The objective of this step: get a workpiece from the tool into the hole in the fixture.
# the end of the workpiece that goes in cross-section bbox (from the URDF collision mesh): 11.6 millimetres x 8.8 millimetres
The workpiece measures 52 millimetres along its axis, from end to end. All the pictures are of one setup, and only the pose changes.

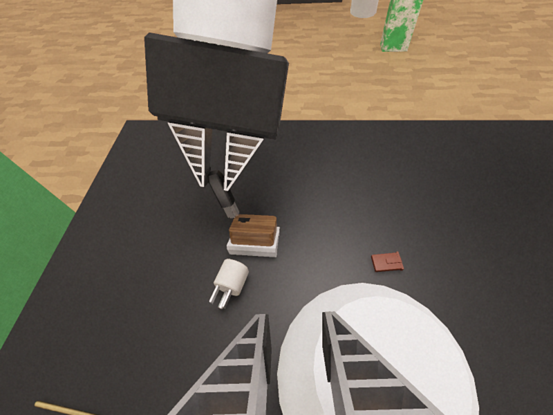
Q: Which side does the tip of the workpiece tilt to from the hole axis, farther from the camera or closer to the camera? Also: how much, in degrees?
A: 1 degree farther
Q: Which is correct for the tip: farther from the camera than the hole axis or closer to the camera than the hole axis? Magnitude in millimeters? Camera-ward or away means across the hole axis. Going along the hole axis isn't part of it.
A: 5.3 mm farther
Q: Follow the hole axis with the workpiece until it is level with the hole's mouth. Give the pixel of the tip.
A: (234, 217)
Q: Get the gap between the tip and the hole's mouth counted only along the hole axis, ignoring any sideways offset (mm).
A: 3.6

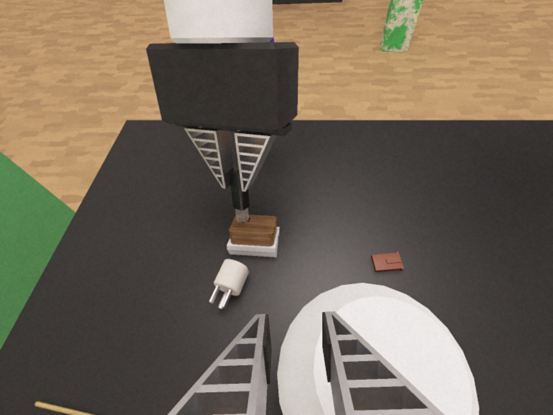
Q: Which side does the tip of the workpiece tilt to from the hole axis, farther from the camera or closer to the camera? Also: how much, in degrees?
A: 2 degrees closer
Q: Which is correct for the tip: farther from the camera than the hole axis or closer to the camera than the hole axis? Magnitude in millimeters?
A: 4.3 mm closer
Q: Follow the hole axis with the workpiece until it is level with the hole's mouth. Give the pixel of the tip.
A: (242, 221)
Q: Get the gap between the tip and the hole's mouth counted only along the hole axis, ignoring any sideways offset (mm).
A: 2.5

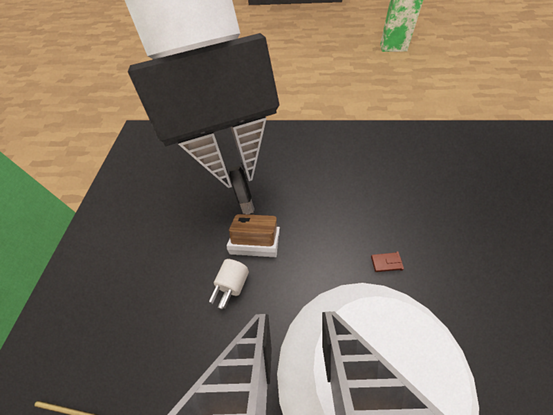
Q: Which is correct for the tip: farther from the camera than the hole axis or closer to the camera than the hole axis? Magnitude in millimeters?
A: 12.7 mm farther
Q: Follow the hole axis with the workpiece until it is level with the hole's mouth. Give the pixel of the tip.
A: (248, 212)
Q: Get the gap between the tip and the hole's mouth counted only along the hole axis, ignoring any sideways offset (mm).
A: 1.3

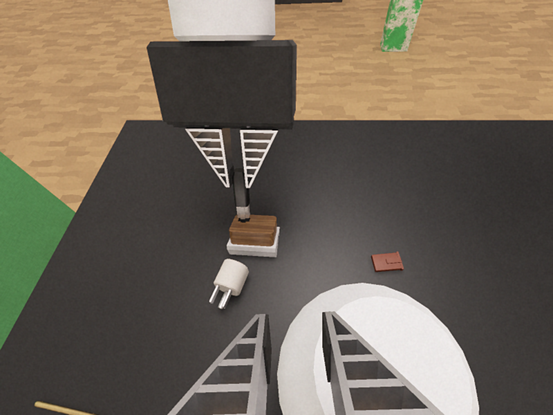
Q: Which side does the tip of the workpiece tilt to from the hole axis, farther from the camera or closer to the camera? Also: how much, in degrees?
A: 0 degrees
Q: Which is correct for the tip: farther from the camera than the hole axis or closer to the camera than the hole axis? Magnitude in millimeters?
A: 0.0 mm
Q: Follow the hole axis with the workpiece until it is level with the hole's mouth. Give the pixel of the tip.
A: (244, 219)
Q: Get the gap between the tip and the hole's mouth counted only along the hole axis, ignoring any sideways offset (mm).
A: 3.9

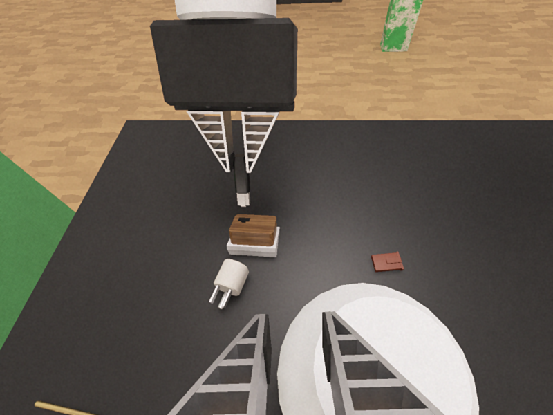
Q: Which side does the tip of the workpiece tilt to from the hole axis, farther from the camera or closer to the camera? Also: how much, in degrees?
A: 2 degrees closer
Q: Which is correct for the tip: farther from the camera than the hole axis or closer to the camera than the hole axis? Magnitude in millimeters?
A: 5.2 mm farther
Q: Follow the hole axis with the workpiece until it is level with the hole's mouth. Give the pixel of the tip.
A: (245, 216)
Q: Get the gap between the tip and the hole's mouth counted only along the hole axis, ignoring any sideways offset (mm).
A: 15.8

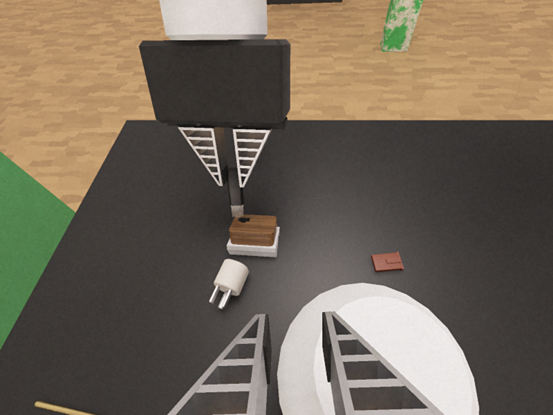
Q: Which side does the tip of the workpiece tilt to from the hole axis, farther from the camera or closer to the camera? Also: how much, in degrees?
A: 2 degrees farther
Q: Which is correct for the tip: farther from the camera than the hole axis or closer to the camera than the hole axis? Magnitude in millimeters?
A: 3.1 mm farther
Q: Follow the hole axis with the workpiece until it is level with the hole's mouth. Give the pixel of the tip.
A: (238, 218)
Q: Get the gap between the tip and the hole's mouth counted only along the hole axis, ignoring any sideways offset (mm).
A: 4.5

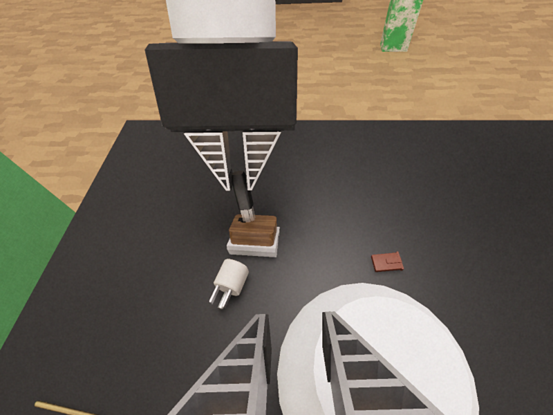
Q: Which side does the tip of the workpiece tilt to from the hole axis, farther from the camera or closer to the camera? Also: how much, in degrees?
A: 3 degrees closer
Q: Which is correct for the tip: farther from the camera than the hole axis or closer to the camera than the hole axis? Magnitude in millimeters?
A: 5.9 mm closer
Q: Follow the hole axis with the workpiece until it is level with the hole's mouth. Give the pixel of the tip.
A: (249, 222)
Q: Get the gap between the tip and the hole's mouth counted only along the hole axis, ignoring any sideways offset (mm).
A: 3.1

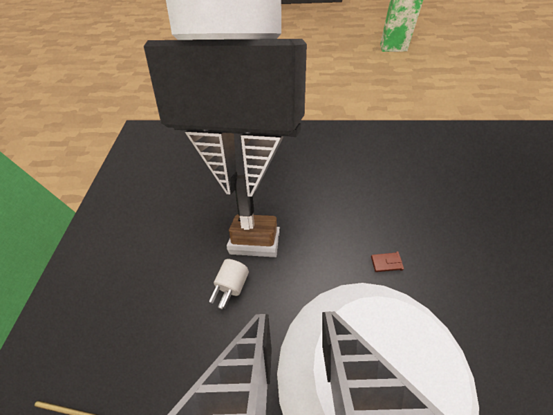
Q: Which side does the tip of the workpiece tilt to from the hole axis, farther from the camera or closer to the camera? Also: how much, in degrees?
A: 5 degrees closer
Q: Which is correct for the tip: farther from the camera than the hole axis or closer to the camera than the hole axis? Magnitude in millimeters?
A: 21.0 mm closer
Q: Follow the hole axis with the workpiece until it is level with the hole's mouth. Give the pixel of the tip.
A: (248, 230)
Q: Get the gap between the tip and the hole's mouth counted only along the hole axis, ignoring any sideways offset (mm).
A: 4.5
